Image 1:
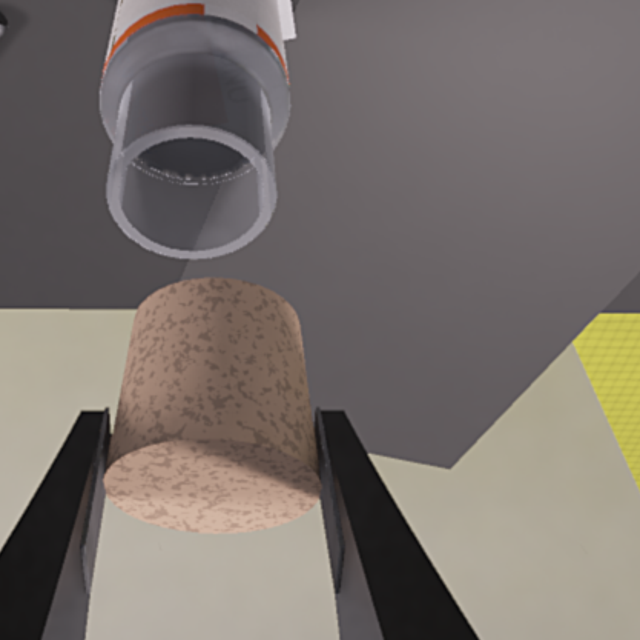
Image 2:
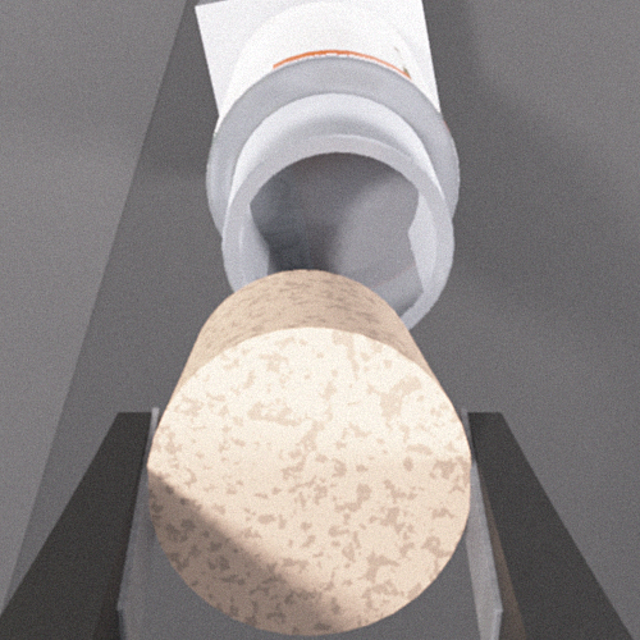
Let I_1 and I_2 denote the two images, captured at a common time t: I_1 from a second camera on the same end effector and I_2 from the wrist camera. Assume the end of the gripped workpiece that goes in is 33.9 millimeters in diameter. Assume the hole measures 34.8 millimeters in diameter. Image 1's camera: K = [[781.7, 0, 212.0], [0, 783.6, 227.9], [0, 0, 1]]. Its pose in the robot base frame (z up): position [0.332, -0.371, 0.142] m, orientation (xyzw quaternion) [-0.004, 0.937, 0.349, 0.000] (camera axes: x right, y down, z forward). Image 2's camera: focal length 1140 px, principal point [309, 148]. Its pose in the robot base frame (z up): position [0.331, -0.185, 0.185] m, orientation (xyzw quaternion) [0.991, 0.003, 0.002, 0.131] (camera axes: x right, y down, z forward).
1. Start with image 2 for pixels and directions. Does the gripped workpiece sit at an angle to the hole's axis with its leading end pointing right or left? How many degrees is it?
left, 1.5°
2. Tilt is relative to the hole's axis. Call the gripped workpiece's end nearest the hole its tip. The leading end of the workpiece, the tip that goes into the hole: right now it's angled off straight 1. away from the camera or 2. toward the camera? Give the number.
1
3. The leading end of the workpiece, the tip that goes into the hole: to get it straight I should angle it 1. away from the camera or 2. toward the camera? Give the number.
2
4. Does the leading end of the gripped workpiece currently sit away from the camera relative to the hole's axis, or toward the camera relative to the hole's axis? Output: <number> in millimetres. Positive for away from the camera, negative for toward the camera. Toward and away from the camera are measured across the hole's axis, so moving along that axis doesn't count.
3
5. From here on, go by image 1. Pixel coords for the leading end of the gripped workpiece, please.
[216, 330]
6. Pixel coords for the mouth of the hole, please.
[191, 197]
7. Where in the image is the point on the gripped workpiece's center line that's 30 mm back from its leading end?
[212, 478]
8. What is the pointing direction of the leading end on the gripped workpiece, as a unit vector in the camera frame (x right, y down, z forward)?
[0.02, -0.74, 0.68]
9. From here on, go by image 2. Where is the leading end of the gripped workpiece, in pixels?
[304, 382]
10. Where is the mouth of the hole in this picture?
[338, 247]
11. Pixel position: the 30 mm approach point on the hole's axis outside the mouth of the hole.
[343, 315]
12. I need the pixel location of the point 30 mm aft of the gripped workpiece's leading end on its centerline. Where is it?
[309, 476]
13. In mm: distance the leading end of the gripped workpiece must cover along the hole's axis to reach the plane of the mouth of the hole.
45 mm
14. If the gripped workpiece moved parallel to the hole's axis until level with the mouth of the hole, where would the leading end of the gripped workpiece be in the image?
[304, 266]
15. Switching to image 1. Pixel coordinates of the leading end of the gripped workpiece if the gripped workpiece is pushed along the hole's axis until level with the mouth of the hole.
[216, 186]
